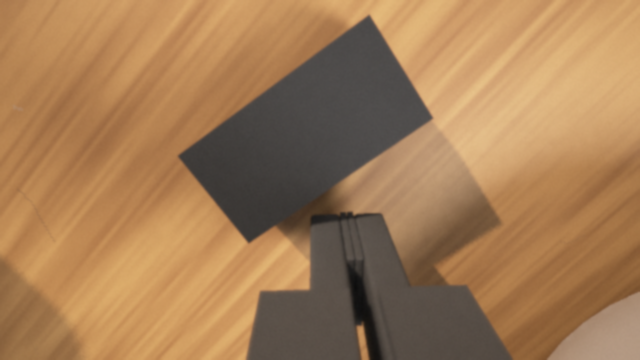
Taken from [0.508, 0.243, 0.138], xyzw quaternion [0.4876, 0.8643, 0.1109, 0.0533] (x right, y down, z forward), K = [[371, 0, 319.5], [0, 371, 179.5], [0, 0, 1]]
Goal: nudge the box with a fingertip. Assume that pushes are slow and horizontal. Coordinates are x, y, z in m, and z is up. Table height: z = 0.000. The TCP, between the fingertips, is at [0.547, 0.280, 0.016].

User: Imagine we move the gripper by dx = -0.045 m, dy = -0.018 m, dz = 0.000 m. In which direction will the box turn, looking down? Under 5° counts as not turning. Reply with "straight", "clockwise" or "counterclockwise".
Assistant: counterclockwise

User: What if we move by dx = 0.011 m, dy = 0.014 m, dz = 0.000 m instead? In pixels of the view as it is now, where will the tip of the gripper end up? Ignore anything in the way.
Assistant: [362, 282]

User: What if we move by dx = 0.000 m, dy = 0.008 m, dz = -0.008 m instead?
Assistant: [363, 243]
